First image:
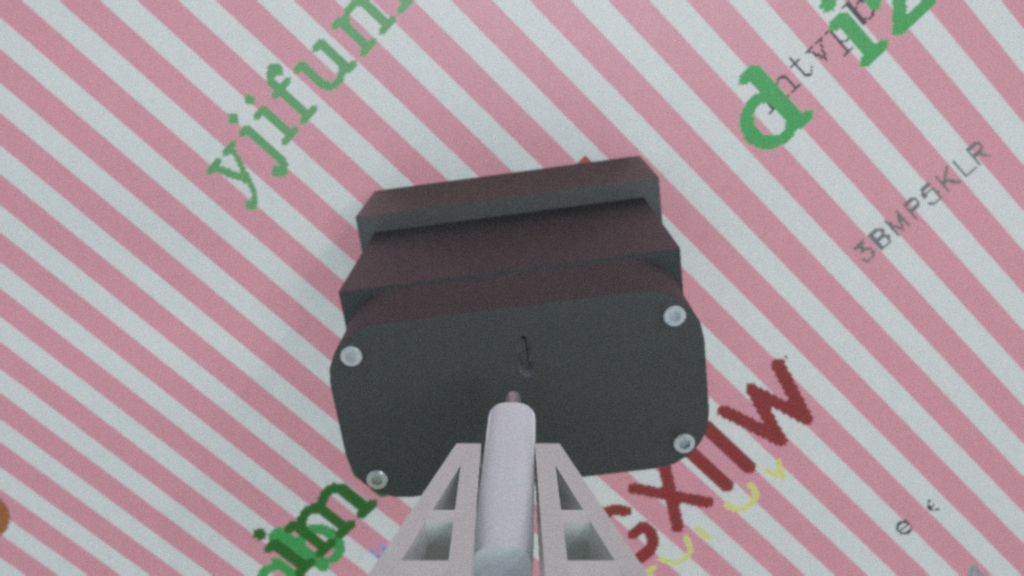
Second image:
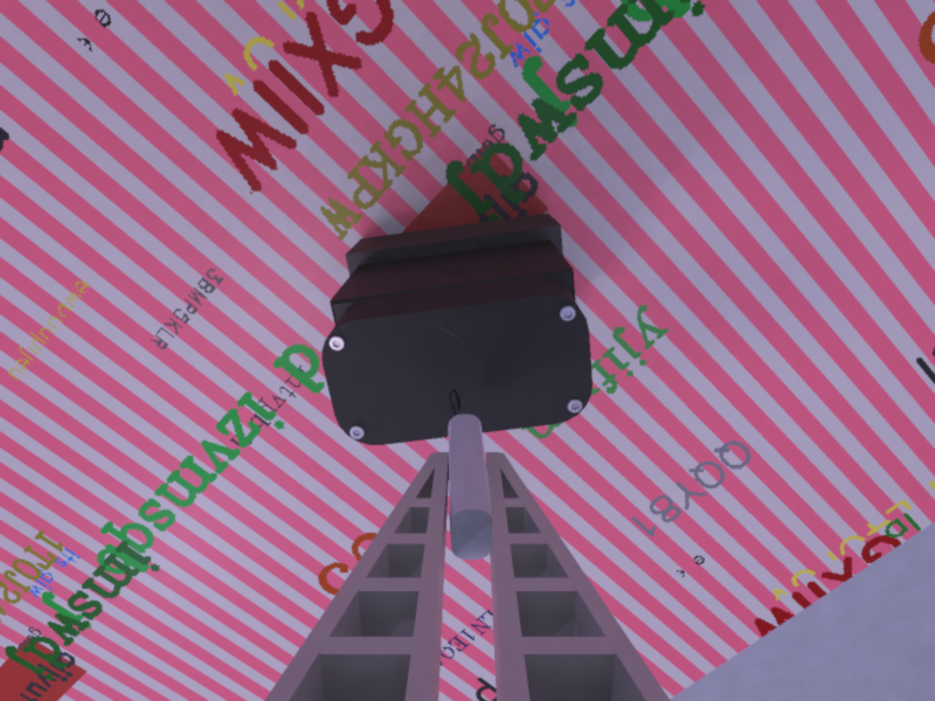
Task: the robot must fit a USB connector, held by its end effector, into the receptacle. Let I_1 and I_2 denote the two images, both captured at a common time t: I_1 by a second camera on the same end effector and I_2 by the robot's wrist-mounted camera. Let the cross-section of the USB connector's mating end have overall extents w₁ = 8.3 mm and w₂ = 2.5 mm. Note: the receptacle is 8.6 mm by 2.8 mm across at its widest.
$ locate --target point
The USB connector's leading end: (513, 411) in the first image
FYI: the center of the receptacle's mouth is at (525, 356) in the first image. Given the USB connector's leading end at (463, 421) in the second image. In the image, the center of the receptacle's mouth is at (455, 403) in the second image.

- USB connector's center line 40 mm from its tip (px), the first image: (503, 553)
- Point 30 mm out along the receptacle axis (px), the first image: (528, 429)
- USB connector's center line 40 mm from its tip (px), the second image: (470, 516)
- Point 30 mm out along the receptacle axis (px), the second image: (453, 458)
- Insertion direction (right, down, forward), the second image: [0.00, -0.35, 0.94]
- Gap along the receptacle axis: 0.0174 m
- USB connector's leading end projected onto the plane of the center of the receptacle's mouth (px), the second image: (464, 393)
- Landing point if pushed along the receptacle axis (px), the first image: (512, 371)
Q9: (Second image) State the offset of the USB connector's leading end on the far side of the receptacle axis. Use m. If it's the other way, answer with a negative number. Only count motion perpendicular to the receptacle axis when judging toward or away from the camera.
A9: -0.0033
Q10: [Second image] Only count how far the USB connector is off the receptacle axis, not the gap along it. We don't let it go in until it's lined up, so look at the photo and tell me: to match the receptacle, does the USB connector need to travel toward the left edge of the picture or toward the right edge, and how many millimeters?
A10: Toward the left edge, 2.3 mm
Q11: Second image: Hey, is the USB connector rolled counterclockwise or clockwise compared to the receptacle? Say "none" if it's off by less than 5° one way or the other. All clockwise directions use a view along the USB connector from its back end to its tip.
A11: Clockwise
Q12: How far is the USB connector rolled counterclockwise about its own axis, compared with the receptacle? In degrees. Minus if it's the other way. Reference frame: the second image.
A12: -8
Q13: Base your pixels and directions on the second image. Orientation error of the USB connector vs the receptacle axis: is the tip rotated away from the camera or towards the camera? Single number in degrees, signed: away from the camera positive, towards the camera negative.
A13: 1
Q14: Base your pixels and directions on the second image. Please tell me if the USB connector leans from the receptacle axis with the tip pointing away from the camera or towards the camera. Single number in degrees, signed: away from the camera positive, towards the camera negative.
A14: 1
